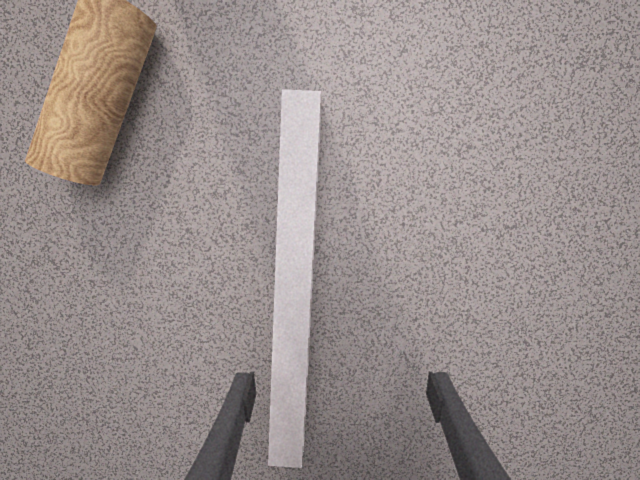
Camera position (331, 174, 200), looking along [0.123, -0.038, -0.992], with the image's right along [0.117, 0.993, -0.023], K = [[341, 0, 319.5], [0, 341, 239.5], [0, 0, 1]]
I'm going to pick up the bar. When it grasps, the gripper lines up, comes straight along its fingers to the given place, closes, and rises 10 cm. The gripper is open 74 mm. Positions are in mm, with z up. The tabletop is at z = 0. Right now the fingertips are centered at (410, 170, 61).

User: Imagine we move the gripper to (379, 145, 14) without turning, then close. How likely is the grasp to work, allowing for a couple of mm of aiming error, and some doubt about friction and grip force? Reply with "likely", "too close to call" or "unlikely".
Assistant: likely

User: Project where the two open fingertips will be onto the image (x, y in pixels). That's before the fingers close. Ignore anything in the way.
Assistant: (221, 289) and (353, 288)

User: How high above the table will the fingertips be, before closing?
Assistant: 14 mm

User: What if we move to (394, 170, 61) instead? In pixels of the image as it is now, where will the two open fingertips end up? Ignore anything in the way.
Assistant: (250, 346) and (423, 345)

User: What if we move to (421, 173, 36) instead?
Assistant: (274, 374) and (420, 374)

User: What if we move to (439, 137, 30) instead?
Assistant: (214, 407) and (351, 407)
